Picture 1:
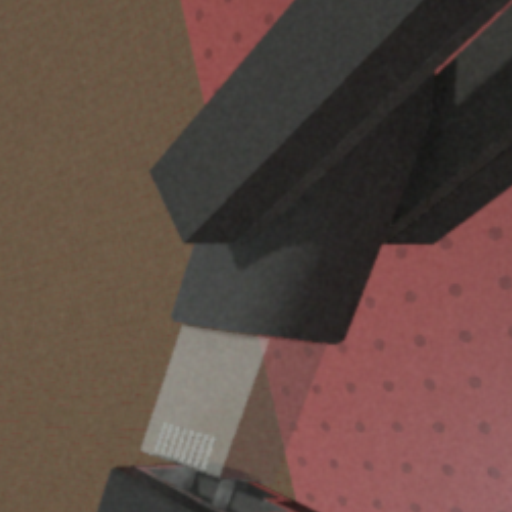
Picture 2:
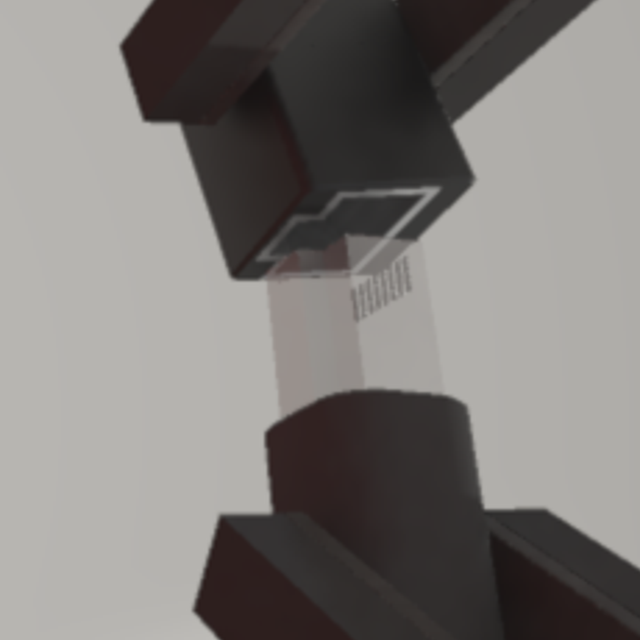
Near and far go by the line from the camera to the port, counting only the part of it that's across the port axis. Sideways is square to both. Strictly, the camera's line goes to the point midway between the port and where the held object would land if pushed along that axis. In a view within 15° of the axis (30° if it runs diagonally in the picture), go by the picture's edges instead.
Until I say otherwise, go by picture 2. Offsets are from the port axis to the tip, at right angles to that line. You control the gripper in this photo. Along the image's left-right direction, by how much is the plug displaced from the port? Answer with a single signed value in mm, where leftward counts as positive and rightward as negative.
+1.2 mm
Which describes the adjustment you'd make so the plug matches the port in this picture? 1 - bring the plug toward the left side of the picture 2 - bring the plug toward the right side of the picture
2
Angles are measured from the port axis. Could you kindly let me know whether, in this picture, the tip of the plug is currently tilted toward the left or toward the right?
The tip is tilted toward the right.
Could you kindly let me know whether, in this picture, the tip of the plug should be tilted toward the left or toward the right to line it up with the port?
The tip should be tilted toward the left.
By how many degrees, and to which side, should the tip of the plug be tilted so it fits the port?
10° to the left
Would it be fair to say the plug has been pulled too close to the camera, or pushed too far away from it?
pushed
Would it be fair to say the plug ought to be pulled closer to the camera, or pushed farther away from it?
pulled
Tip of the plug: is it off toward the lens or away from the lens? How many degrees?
Toward the lens, 2°
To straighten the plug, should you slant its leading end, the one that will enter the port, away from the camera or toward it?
away
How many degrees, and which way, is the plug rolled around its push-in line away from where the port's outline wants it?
4° clockwise.
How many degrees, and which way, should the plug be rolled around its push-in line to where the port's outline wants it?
4° counterclockwise.
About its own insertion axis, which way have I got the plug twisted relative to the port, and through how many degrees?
Clockwise, through 4 degrees.
